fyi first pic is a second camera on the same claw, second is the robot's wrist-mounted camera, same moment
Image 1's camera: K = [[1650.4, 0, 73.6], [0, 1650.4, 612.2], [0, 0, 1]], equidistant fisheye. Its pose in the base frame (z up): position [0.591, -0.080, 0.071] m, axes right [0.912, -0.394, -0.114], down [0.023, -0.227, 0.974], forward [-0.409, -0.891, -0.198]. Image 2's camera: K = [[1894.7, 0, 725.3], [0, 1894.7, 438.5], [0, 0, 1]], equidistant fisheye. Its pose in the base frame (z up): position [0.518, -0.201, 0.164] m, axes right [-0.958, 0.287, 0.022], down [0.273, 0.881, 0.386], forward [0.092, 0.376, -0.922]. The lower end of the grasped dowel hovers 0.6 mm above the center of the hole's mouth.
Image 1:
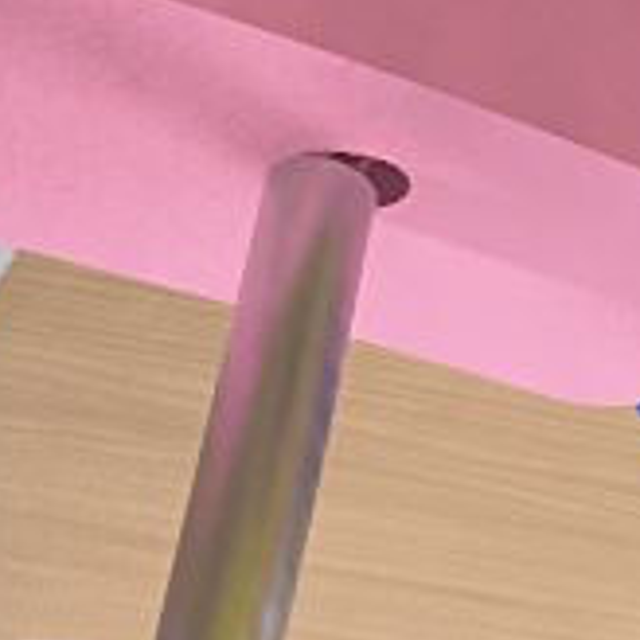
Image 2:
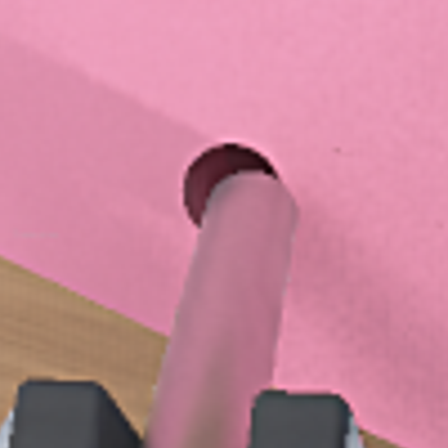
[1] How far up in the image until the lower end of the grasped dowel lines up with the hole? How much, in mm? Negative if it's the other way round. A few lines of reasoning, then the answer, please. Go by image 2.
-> Tip at x=252, y=211, hole at x=232, y=194
Gap along the axis ≈ 0.6 mm
Pushed straight in, it lands at x=254, y=209
Its miss has a component of 16.3 px down in the image
Scale that way ≈ 12.09 px/mm
Offset = 16.3 / 12.09 = 1.3 mm
=> 1.3

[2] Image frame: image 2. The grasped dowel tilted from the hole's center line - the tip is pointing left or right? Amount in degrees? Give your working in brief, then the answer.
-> Tip at x=252, y=211
30 mm back along its center line: x=214, y=384
If it were straight, that would be at x=155, y=339
The difference has a component of 52.2 px right
At about 14.64 px/mm, that's 52.2 / 14.64 = 3.6 mm
Its rear end leans asin(3.6 / 30) = 7° that way, so its tip points left
=> left, 7°

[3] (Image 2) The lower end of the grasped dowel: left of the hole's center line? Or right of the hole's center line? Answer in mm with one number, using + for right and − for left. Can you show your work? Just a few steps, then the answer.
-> Tip at x=252, y=211, hole at x=232, y=194
Gap along the axis ≈ 0.6 mm
Pushed straight in, it lands at x=254, y=209
Its miss has a component of 20.4 px right
Scale that way ≈ 12.08 px/mm
Offset = 20.4 / 12.08 = 1.7 mm
=> 1.7

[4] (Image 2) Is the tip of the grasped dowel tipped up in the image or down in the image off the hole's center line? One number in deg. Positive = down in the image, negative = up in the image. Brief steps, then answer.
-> Tip at x=252, y=211
30 mm back along its center line: x=214, y=384
If it were straight, that would be at x=155, y=339
The difference has a component of 48.0 px down in the image
At about 14.49 px/mm, that's 48.0 / 14.49 = 3.3 mm
Its rear end leans asin(3.3 / 30) = 6° that way, so its tip points up in the image
=> -6
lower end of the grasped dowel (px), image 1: x=323, y=179
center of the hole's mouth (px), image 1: x=348, y=182
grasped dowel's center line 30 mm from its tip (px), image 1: x=228, y=604
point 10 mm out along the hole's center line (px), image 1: x=339, y=320
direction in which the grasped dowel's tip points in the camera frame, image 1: [0.24, -0.93, 0.29]
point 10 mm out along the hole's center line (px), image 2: x=202, y=229
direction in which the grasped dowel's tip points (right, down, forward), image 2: [-0.14, -0.48, 0.87]
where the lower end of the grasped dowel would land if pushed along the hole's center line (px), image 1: x=323, y=171

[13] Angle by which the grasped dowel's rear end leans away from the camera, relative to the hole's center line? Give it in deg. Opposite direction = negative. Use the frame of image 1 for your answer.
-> -6

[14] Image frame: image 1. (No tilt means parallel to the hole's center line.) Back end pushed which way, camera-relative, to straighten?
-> Away from the camera.
